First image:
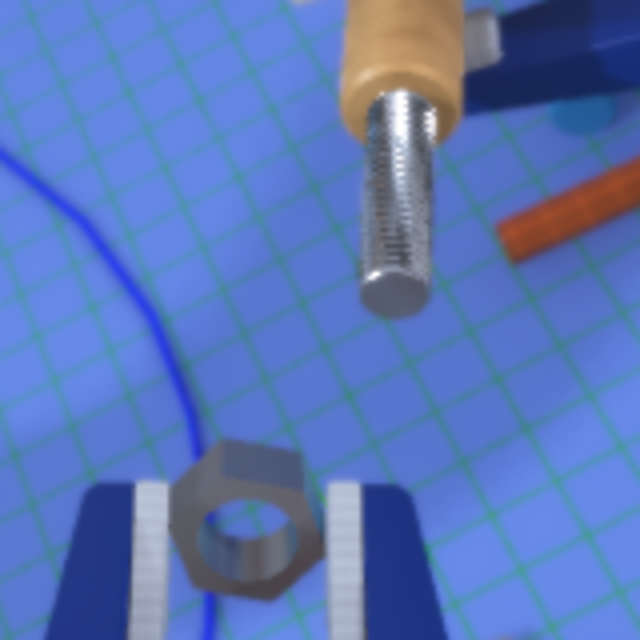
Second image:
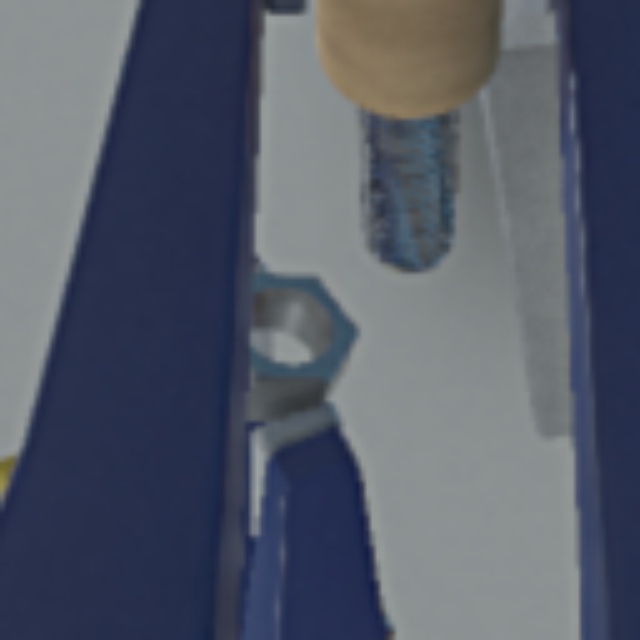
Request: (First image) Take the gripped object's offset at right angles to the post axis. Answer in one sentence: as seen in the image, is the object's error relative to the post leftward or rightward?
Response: Its error is leftward.
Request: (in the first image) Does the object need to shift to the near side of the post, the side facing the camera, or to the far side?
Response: far
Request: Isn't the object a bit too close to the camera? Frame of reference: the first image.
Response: Yes
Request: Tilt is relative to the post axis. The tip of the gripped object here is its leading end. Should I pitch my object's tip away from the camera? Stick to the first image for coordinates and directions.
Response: No.
